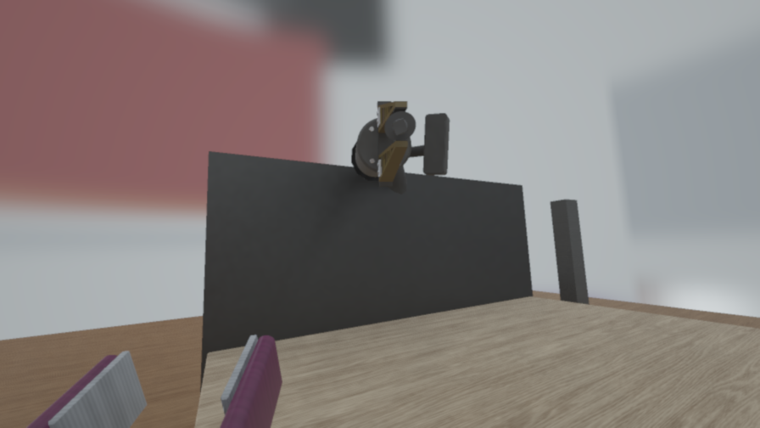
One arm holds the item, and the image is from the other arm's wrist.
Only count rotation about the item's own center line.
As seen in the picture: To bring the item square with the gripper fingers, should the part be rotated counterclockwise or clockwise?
clockwise
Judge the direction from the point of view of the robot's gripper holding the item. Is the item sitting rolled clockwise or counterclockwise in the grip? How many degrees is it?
clockwise, 21 degrees
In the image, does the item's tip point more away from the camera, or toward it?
toward
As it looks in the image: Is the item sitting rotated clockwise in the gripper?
no
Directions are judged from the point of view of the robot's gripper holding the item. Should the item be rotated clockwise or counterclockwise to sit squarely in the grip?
counterclockwise
